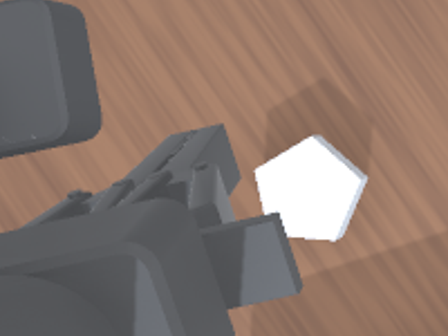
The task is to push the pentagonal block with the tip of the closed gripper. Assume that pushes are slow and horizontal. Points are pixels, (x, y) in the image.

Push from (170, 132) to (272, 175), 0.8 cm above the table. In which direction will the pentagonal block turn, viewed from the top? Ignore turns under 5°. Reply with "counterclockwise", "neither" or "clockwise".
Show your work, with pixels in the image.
In the image, it goes mostly right.
The center of mass is at (310, 191).
The push's line passes through the center of mass.
Pushing right, through the center of mass, slides it with almost no turn.
Answer: neither
